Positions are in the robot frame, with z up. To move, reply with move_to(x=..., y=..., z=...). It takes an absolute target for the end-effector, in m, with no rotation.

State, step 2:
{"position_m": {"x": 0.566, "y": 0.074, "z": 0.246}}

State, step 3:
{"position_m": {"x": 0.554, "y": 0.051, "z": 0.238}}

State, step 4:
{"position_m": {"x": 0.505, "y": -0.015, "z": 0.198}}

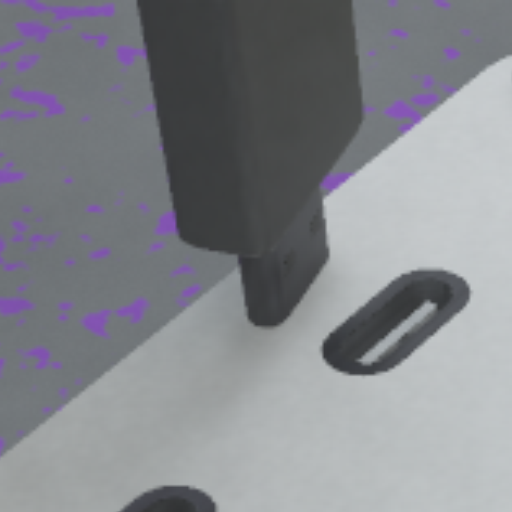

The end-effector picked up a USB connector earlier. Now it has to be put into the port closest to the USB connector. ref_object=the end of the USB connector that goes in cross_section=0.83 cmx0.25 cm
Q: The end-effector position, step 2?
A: {"x": 0.566, "y": 0.074, "z": 0.246}
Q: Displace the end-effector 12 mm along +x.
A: move_to(x=0.517, y=-0.015, z=0.198)
